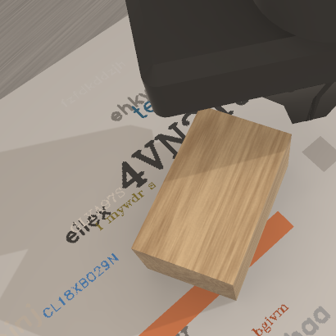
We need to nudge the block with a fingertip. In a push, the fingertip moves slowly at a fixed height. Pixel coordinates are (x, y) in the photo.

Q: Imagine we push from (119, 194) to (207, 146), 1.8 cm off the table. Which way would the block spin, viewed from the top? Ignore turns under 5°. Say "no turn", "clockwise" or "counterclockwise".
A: clockwise
